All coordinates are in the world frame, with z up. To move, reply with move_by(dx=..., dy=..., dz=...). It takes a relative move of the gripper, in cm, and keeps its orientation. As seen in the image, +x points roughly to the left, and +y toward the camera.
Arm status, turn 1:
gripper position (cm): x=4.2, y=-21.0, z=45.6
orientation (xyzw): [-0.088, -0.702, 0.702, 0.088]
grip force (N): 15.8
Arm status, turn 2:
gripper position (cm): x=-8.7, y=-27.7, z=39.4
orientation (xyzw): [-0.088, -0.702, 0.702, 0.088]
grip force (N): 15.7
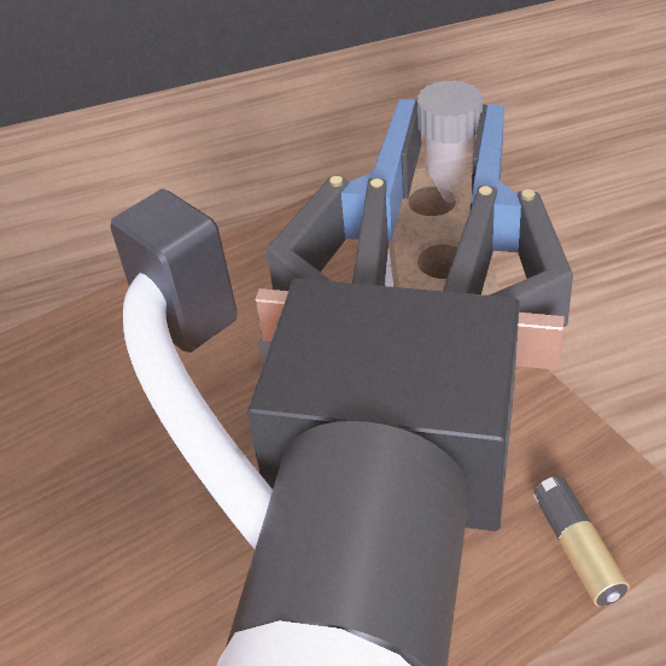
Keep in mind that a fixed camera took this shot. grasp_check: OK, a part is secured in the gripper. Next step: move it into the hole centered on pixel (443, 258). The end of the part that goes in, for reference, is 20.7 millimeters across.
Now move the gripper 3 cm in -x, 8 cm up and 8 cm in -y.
move_by(dx=-3.0, dy=-8.0, dz=8.0)
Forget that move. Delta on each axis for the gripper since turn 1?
x=-12.9, y=-6.7, z=-6.2
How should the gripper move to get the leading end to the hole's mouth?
move_by(dx=0.5, dy=1.9, dz=-1.7)
